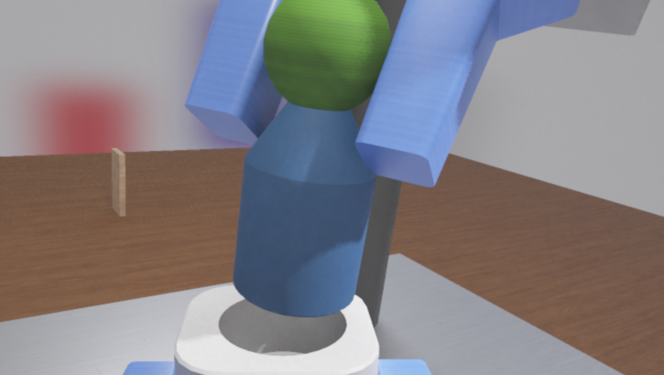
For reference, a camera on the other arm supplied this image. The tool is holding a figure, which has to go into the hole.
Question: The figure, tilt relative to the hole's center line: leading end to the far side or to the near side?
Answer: Far side
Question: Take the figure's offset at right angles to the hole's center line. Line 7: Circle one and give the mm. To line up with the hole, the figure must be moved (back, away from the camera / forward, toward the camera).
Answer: Forward, toward the camera, 3 mm
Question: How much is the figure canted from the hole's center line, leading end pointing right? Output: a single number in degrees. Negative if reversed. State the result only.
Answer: -7
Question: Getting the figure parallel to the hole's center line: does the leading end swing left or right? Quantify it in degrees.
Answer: Right, 7°
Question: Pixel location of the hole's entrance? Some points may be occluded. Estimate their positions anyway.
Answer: (282, 321)
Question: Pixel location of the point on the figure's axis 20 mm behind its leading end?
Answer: (310, 166)
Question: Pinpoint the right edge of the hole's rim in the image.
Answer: (346, 321)
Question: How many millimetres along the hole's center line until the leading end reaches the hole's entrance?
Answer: 4 mm
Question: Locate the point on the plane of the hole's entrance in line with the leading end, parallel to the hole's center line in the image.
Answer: (293, 311)
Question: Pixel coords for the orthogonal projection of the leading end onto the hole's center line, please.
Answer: (282, 296)
